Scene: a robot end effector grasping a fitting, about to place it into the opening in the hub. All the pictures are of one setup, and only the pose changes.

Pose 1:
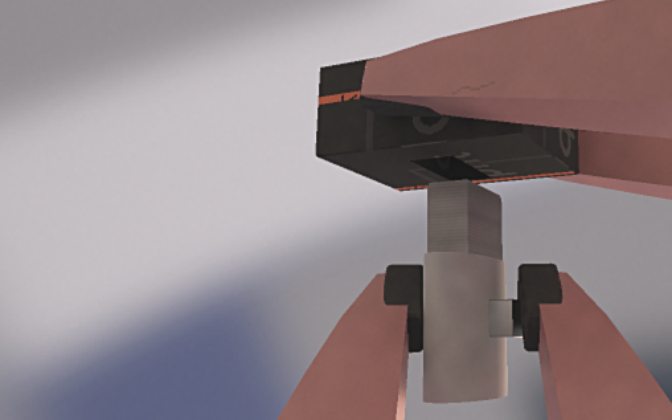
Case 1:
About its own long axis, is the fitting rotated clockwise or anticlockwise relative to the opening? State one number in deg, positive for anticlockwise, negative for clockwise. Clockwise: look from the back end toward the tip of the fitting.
-2
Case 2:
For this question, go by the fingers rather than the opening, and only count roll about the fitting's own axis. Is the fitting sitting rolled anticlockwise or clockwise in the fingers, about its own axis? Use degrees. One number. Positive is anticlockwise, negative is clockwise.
+23
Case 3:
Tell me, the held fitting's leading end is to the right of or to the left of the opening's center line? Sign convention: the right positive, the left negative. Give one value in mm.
+2.4
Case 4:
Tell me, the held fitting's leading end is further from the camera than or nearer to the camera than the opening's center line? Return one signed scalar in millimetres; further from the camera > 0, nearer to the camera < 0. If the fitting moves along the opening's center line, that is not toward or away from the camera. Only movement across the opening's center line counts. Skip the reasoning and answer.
+0.8
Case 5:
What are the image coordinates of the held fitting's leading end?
[466, 189]
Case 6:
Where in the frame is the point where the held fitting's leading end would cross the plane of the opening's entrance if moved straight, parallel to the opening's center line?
[466, 171]
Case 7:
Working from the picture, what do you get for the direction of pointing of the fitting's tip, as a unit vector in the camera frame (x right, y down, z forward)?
[0.00, -0.98, 0.21]

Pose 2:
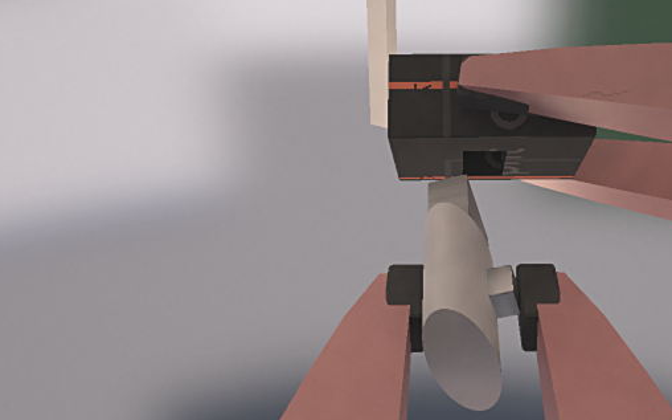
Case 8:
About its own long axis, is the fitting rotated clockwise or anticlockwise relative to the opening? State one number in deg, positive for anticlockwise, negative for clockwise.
+15
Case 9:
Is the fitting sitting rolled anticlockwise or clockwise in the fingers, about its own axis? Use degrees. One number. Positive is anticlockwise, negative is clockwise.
+15
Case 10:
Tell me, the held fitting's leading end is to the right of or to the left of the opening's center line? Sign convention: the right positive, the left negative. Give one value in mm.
-5.1
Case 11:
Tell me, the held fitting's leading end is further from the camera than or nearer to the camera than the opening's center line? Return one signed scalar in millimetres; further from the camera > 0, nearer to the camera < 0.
-3.6
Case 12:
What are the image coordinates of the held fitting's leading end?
[458, 208]
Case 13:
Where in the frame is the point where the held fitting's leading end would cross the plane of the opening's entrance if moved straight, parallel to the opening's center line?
[458, 159]
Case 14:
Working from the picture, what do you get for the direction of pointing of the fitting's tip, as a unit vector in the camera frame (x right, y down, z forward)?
[-0.02, -0.63, 0.77]

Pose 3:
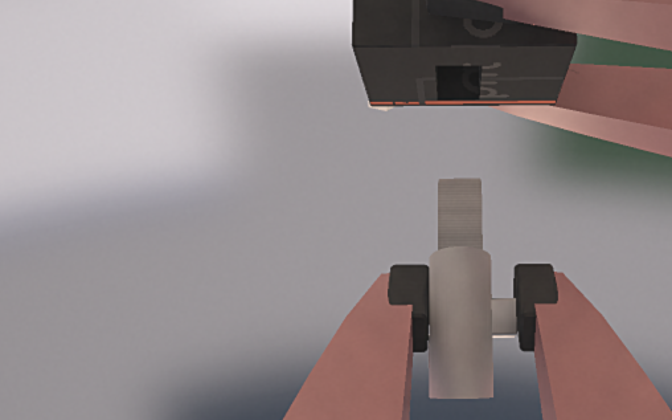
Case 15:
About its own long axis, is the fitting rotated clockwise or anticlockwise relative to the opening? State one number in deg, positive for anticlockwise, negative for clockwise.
0
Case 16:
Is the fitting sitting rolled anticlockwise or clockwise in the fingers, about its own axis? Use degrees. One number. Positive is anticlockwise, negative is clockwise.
0
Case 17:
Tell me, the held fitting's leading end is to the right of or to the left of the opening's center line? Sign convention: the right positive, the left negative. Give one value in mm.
0.0
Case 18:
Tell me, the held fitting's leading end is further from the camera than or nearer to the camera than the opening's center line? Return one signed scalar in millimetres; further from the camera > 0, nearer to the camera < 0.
0.0
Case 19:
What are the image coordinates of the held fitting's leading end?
[459, 189]
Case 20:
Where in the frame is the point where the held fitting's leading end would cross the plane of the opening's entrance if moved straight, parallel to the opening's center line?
[458, 84]
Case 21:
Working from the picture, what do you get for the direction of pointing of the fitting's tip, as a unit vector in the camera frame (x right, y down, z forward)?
[-0.01, -0.97, 0.26]

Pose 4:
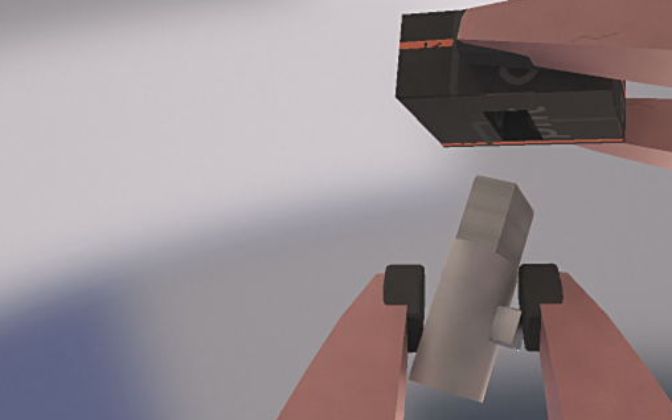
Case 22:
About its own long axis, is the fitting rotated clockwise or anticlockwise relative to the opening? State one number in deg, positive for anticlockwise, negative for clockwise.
+1
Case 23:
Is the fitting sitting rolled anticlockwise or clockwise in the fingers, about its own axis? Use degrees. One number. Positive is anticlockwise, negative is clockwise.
+17
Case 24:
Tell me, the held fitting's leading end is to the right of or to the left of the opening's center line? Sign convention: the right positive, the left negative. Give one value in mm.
-0.9
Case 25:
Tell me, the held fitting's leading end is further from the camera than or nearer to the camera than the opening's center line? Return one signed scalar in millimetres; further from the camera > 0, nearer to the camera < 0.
-3.7
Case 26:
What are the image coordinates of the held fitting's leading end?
[506, 193]
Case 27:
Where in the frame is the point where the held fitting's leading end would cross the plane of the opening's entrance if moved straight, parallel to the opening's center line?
[509, 120]
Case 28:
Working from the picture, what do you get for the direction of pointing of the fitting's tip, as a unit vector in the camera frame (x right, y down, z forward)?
[0.30, -0.92, 0.25]

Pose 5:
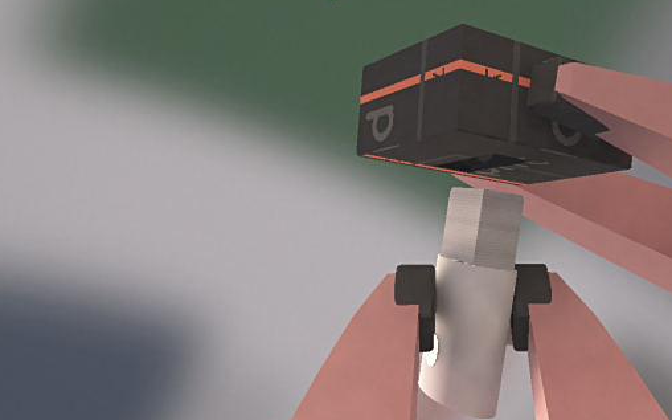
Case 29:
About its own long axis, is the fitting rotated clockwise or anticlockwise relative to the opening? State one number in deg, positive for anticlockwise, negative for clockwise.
+16
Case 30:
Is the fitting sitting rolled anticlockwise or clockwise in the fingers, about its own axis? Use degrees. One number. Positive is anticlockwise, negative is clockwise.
-19
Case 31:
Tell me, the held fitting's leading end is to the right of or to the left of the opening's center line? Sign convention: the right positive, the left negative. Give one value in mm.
+1.3
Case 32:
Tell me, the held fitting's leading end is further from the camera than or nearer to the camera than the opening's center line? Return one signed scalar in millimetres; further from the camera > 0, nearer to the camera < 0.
+2.1
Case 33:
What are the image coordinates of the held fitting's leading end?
[486, 191]
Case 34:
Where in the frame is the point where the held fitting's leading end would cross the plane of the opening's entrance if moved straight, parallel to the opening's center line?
[487, 166]
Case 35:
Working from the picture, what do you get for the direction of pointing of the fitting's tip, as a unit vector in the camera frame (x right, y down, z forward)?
[0.15, -0.99, 0.05]

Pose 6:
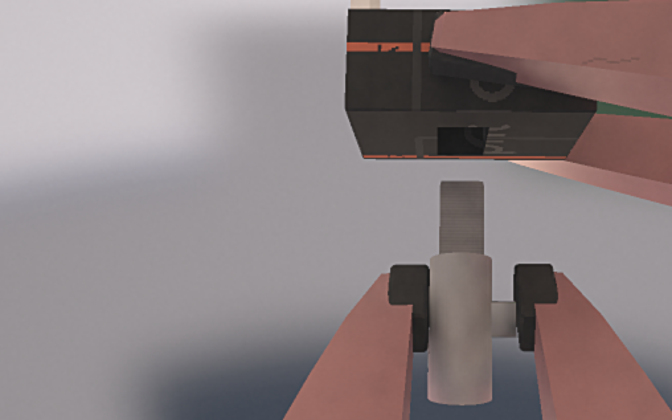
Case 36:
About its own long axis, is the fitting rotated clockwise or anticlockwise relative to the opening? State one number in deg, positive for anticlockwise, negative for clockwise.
+1
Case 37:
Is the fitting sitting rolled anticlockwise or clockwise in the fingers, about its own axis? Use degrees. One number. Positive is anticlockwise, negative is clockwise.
0
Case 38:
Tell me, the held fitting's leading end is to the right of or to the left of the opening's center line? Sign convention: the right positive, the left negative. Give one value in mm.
0.0
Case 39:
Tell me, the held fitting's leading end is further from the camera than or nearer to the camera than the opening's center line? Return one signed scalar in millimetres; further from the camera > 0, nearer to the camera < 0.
+9.5
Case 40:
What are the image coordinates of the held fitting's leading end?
[461, 189]
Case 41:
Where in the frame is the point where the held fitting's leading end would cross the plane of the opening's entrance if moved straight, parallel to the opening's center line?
[461, 156]
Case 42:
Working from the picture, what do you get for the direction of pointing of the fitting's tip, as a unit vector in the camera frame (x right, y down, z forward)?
[0.01, -0.98, 0.20]

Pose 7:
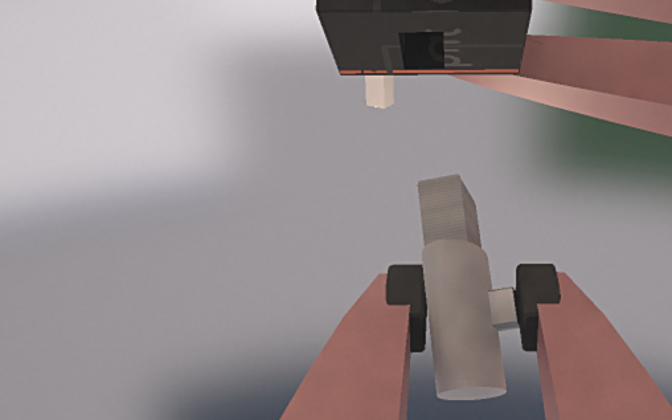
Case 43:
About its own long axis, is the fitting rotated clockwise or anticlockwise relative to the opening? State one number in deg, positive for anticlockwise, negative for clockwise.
+11
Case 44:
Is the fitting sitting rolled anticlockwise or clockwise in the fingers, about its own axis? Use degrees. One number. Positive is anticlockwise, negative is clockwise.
+11
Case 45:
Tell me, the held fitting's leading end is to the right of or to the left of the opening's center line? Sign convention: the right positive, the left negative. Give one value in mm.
+4.8
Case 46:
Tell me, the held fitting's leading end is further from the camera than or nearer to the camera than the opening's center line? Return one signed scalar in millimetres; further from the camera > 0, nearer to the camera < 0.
-2.1
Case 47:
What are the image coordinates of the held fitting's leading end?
[447, 191]
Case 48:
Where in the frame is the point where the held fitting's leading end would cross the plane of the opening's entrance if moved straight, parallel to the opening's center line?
[446, 47]
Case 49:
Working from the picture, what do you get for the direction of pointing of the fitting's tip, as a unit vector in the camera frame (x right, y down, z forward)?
[-0.12, -0.93, 0.35]

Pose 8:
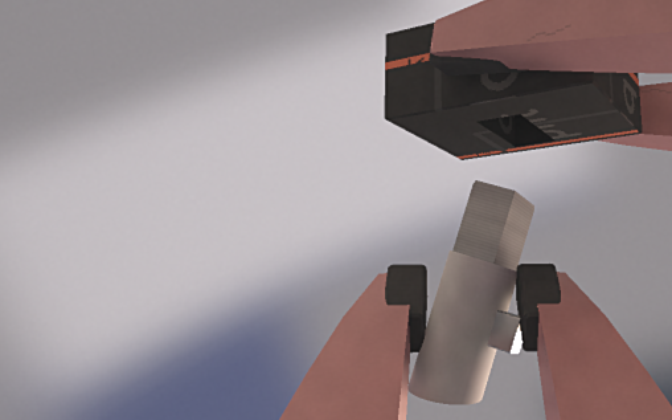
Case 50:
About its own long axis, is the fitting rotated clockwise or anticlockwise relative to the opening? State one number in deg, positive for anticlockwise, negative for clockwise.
-11
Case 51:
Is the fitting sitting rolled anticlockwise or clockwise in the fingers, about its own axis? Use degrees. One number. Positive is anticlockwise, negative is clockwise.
+18
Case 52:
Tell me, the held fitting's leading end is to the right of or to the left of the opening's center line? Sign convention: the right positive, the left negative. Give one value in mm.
-2.4
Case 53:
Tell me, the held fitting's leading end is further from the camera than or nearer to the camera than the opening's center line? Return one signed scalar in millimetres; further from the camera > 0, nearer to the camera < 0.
-0.9
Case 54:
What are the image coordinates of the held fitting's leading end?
[506, 193]
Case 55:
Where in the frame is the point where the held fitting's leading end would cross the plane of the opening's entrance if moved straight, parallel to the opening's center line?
[504, 130]
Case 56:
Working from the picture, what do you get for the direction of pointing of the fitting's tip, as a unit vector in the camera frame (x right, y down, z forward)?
[0.29, -0.95, 0.11]
